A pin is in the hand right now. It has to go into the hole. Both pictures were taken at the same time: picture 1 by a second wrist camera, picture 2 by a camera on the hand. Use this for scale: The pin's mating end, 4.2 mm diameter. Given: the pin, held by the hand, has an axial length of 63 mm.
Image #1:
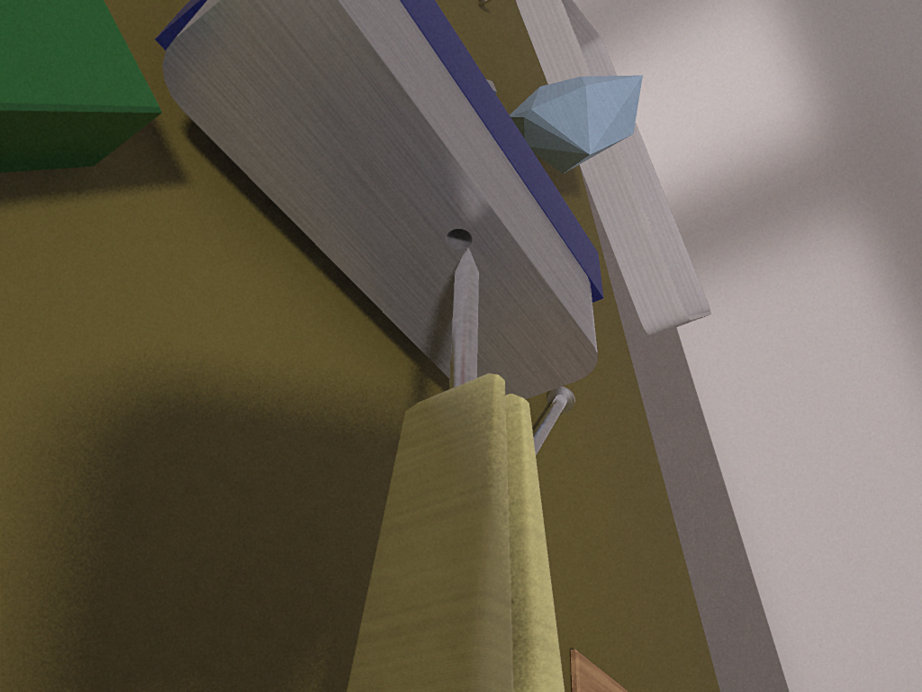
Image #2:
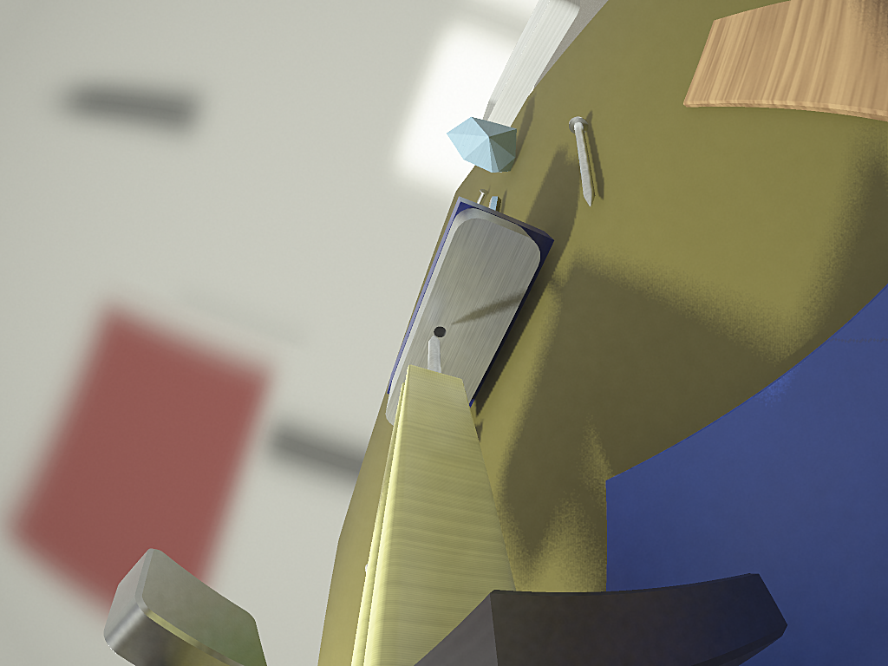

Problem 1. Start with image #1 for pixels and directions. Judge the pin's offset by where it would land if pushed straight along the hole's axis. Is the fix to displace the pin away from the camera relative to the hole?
Yes
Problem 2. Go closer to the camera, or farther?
Farther.
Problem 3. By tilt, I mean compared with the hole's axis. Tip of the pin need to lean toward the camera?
No
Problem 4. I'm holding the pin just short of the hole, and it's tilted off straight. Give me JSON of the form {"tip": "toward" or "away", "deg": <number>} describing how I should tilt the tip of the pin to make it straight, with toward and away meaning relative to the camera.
{"tip": "away", "deg": 3}
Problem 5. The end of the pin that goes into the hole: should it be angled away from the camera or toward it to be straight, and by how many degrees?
Away from the camera, 3°
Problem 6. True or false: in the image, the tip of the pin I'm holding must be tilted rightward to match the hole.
True
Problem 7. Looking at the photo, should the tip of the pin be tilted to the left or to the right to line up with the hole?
To the right.
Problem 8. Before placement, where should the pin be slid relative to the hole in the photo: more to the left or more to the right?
It should be slid more to the left.
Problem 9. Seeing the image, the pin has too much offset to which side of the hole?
The right
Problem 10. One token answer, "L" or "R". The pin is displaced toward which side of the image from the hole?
R
